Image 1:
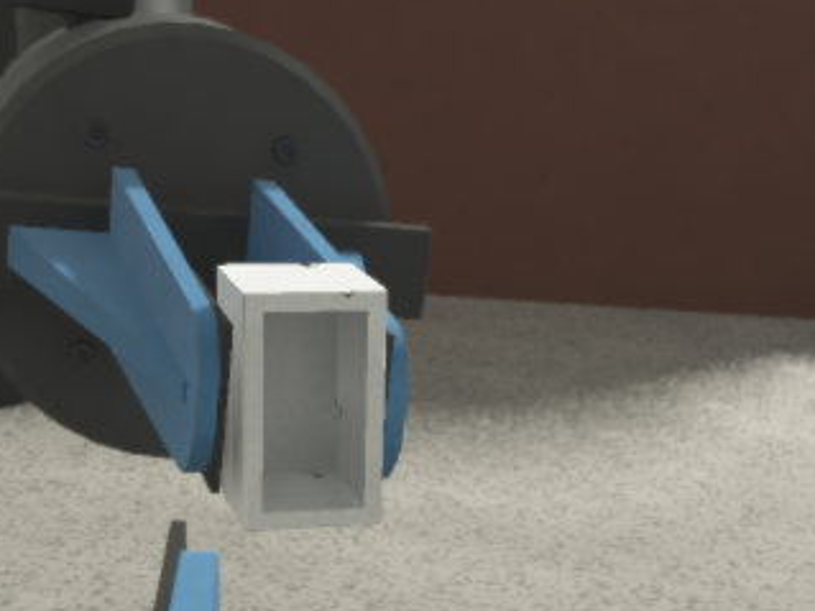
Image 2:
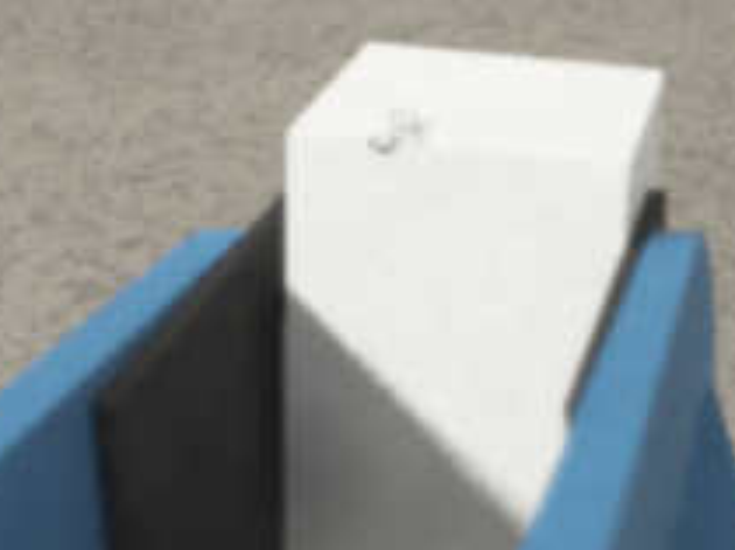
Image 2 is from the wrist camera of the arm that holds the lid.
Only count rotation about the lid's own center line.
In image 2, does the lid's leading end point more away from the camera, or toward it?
away
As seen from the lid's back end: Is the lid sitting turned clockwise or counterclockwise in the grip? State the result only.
clockwise
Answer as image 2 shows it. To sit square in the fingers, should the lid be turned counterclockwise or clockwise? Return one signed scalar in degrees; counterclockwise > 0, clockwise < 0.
5
